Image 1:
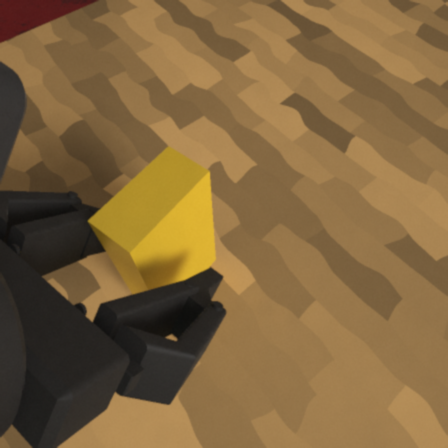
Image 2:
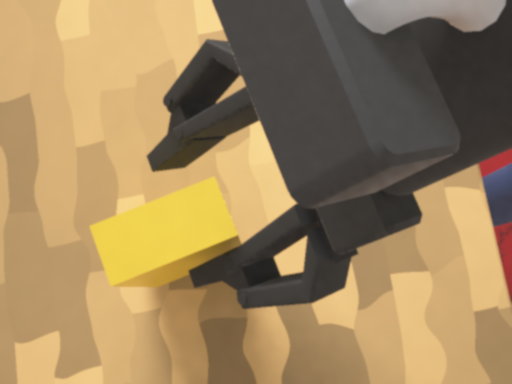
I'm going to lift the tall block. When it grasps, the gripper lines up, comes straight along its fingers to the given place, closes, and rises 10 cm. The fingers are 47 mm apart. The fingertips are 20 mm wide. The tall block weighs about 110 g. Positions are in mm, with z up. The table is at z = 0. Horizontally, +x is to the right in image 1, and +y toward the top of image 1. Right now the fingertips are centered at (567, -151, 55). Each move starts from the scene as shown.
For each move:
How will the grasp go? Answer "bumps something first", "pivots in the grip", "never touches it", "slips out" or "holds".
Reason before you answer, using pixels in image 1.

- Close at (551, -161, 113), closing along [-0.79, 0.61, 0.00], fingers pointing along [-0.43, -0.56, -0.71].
Open fingertips: (58, 183) and (146, 248)
Their height above the table: 113 mm
Way in: clear.
Between the pads: nothing. They close 16 mm to the side of it.
Answer: never touches it

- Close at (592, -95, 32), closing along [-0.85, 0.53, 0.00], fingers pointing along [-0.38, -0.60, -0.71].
Open fingertips: (187, 174) and (250, 207)
Their height above the table: 32 mm
Way in: clear.
Between the pads: nothing. They close 28 mm to the side of it.
Answer: never touches it

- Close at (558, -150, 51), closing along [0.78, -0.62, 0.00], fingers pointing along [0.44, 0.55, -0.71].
Open fingertips: (118, 234) and (183, 285)
Their height above the table: 51 mm
Way in: clear.
The fingers overlap it by 29 mm from their tips.
Width at the pads: 24 mm
Once gripped, the pads press on it head-on.
Weight: about 110 g
Center of mass: (165, 244)
The pads can hold that.
Answer: holds

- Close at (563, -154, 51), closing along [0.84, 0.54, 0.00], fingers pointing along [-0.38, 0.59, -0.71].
Open fingertips: (116, 288) and (197, 242)
Their height above the table: 51 mm
Way in: a finger hits the tall block at (194, 228).
Answer: bumps something first

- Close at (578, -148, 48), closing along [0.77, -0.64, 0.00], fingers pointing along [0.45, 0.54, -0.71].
Open fingertips: (158, 233) and (224, 284)
Their height above the table: 48 mm
Way in: a finger hits the tall block at (91, 226).
Answer: bumps something first
